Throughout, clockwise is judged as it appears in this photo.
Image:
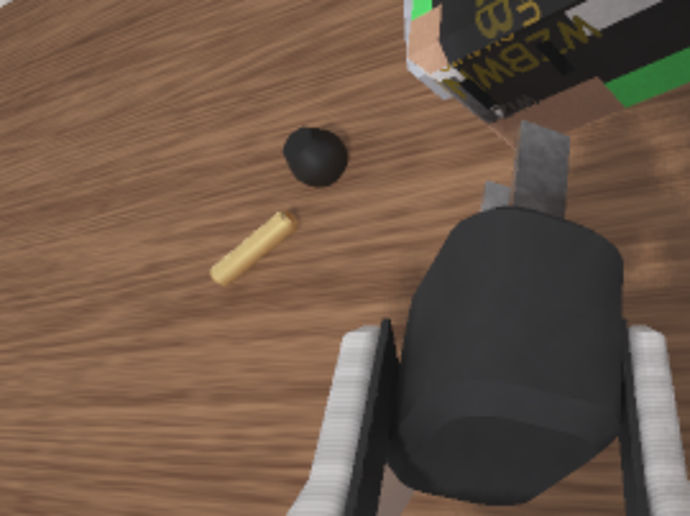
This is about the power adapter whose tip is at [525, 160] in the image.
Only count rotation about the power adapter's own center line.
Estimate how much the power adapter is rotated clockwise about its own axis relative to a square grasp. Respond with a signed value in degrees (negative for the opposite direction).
23
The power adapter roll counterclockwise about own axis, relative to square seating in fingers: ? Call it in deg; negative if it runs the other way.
-23
